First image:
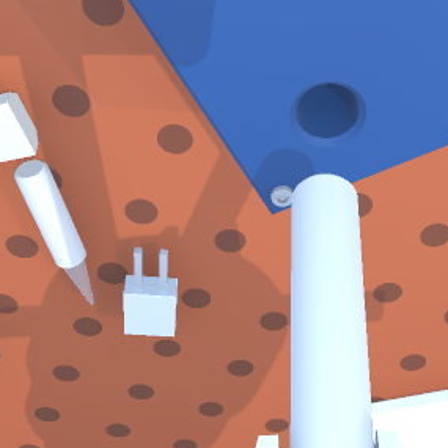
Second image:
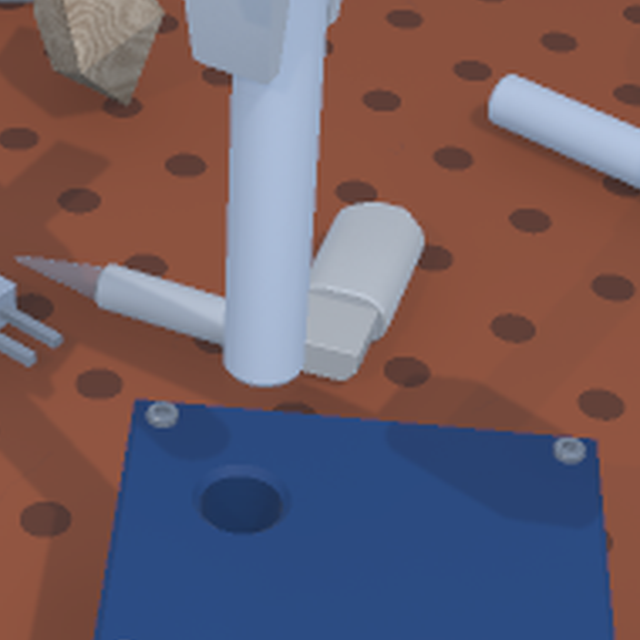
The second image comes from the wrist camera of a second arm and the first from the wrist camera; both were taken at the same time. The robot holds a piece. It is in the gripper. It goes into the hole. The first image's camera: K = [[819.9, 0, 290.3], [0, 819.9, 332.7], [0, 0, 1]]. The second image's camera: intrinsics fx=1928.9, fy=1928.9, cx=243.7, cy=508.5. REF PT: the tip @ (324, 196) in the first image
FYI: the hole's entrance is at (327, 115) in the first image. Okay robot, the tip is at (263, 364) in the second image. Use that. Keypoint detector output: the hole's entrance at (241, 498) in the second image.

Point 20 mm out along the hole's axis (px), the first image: (334, 174)
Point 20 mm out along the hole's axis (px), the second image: (248, 408)
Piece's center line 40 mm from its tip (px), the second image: (274, 142)
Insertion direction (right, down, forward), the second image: [-0.05, 0.72, 0.70]
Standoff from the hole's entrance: 27.8 mm
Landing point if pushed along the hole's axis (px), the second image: (253, 491)
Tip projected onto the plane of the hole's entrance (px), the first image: (316, 112)

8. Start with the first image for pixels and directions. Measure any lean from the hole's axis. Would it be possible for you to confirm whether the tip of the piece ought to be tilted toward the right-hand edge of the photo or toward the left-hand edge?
It ought to be tilted toward the left-hand edge.

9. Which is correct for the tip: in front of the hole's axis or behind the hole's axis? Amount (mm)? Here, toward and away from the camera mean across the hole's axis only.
In front, 1.2 mm

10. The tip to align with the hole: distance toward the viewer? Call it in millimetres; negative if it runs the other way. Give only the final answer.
-1.2

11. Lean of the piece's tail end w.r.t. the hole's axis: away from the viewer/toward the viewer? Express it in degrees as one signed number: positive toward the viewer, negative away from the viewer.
-2

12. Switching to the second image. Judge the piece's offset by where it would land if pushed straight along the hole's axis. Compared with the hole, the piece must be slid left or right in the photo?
Left

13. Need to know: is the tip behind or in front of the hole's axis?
Behind
